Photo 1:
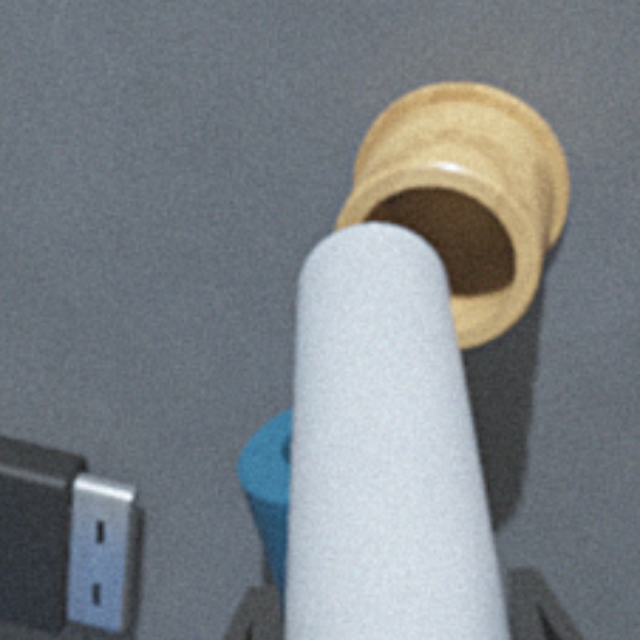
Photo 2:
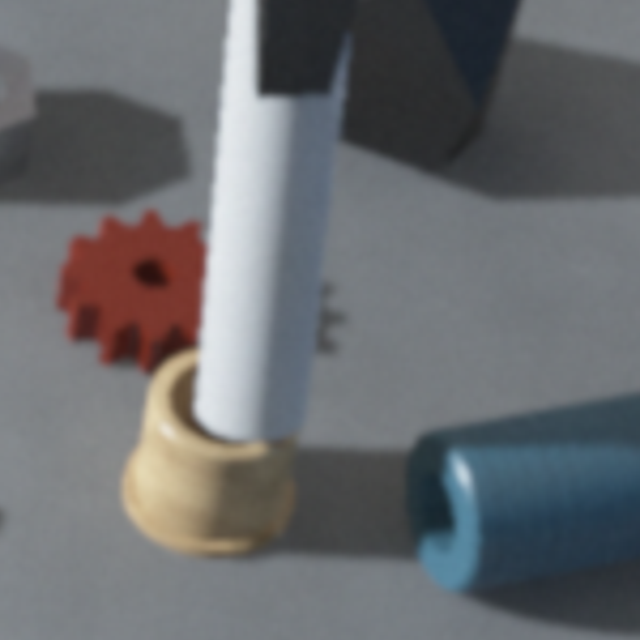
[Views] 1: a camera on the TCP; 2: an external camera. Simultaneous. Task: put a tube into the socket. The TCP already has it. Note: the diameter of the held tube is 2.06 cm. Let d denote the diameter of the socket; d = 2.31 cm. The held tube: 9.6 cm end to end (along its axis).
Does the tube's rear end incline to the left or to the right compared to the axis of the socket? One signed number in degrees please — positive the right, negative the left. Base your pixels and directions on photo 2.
-5.5

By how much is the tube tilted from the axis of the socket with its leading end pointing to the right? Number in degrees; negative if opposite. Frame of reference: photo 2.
5.5

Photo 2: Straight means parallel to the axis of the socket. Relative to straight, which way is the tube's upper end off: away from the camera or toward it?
Its upper end is off away from the camera.

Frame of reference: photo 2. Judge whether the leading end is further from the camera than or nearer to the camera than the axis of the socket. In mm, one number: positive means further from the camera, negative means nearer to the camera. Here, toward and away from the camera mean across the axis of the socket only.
-6.7

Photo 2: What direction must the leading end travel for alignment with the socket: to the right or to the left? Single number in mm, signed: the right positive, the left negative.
-4.8

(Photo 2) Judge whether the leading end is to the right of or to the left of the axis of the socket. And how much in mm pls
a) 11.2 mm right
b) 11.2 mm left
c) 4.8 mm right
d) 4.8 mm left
c
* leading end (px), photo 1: (372, 292)
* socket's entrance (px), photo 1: (434, 260)
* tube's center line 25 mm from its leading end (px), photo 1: (379, 382)
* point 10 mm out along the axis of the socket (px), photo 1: (422, 294)
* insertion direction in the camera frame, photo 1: [0.20, -0.45, 0.87]
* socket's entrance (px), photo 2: (227, 401)
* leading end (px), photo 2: (251, 411)
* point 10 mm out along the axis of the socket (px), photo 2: (235, 364)
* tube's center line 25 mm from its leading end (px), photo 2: (263, 297)
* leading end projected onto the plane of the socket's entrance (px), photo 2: (247, 431)
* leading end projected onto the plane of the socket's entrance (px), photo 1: (380, 274)

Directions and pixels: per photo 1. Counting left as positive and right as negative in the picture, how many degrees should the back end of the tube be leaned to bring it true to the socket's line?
11.8°

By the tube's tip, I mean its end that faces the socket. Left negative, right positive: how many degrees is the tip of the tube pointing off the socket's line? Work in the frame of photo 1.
-11.8°
